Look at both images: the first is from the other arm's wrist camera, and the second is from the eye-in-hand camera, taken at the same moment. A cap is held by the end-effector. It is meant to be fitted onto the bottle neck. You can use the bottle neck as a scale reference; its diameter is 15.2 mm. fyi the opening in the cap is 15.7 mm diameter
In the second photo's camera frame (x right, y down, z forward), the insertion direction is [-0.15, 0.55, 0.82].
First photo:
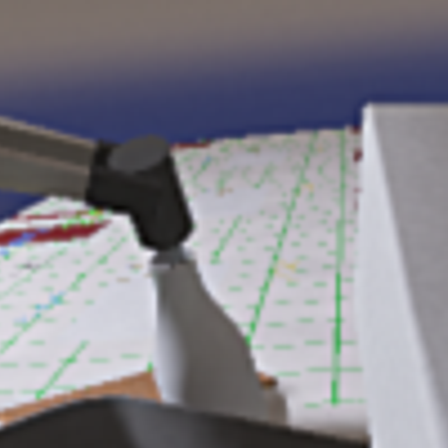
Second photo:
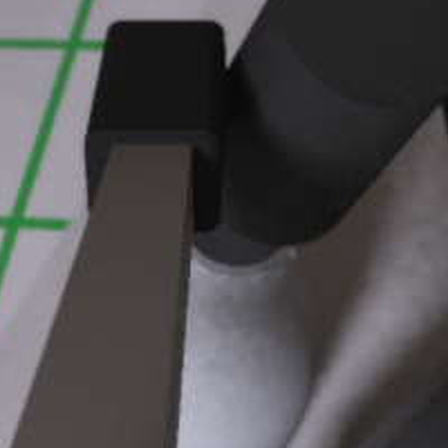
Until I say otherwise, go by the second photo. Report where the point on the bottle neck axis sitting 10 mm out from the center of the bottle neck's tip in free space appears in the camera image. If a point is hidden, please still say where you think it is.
x=248, y=172
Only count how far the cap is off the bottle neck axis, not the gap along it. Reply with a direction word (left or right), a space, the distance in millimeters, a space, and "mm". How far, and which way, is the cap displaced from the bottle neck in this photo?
right 2.1 mm
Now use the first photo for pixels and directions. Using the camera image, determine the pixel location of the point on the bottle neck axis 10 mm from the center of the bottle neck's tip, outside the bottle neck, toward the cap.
x=161, y=229
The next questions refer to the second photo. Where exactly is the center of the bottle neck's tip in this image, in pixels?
x=236, y=214
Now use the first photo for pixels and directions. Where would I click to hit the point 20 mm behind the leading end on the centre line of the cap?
x=148, y=181
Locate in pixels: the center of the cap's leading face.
x=166, y=233
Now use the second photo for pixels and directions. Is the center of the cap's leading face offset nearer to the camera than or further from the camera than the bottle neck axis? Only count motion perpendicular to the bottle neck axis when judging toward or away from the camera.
Further
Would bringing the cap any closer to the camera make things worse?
No
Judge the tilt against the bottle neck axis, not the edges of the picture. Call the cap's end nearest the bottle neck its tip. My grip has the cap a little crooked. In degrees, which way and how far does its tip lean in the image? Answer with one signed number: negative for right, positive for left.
9°
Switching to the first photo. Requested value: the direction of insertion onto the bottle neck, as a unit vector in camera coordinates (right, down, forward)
[0.23, 0.87, 0.44]
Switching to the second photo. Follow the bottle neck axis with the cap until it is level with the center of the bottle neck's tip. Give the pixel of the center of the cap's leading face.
x=259, y=204
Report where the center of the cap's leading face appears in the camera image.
x=271, y=165
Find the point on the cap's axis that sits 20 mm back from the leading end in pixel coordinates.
x=336, y=73
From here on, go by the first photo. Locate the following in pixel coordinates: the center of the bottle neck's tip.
x=170, y=256
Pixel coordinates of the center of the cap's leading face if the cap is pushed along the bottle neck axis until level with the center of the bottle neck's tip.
x=174, y=259
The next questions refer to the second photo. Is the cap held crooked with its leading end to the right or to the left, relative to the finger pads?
Left
